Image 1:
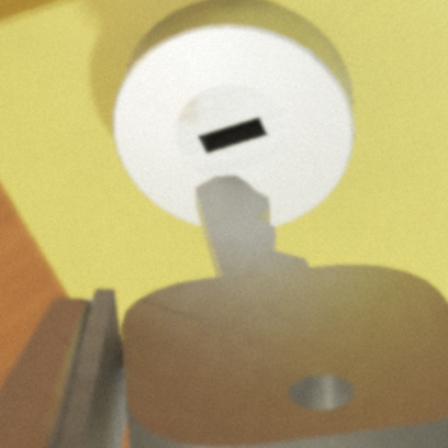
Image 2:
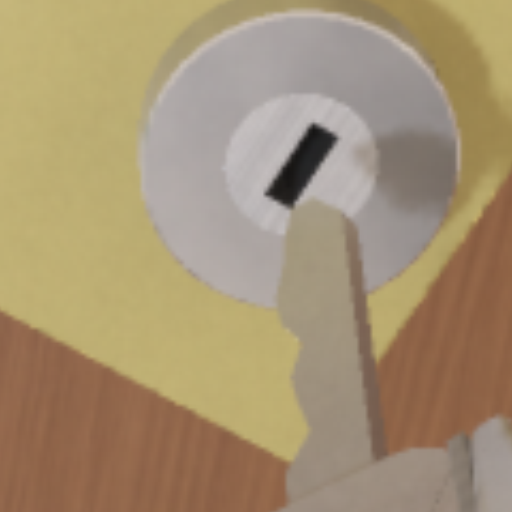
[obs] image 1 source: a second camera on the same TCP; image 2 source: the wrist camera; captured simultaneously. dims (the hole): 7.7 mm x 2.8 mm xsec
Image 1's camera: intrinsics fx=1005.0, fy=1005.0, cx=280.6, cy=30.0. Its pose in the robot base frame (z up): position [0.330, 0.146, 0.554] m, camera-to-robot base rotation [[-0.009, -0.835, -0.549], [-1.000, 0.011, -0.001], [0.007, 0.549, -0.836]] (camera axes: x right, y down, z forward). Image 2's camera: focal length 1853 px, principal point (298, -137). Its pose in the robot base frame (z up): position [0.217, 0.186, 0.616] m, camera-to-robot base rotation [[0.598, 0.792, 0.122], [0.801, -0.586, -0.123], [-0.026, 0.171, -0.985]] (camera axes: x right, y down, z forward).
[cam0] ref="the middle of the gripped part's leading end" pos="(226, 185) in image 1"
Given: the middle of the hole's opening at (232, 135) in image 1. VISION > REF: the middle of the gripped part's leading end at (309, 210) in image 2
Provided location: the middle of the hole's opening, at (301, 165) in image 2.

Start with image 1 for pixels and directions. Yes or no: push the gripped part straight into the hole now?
No. Tilt the gripped part's back end 10° to the left and 19° further from the camera, pivoting on its leading end. Turn it 20° anticlockwise, as seen from its back end. Then push it straight in.
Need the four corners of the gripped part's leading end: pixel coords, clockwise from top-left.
(215, 175), (235, 174), (236, 194), (216, 195)
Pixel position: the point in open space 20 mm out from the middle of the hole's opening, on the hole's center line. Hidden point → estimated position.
(215, 247)
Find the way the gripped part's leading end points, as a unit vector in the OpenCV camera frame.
[-0.18, -0.16, 0.97]
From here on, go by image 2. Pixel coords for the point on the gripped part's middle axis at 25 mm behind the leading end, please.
(337, 472)
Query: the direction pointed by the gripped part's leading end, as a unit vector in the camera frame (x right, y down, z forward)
[-0.07, -0.57, 0.82]
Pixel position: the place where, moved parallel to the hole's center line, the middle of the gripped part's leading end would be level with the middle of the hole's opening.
(299, 164)
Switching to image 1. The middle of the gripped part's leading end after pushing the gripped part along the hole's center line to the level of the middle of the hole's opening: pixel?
(233, 137)
